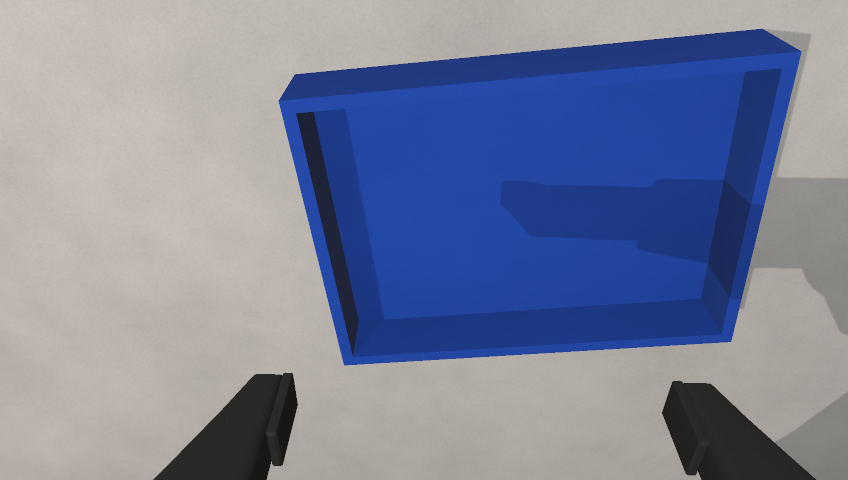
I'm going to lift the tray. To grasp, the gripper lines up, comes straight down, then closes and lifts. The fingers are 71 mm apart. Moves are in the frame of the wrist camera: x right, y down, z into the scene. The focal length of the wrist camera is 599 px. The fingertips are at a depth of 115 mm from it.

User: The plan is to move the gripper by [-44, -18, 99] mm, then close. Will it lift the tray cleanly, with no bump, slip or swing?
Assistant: Yes

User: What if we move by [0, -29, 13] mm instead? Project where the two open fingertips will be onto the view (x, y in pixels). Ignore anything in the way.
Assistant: [309, 238] and [640, 244]

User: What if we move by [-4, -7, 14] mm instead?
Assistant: [290, 340] and [618, 347]

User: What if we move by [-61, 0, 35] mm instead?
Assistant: [84, 353] and [366, 359]

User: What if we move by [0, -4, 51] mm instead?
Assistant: [335, 327] and [591, 332]

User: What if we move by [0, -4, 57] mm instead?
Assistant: [338, 326] and [585, 330]

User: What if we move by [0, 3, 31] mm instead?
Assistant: [322, 369] and [614, 375]

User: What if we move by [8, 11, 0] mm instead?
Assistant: [338, 445] and [707, 453]
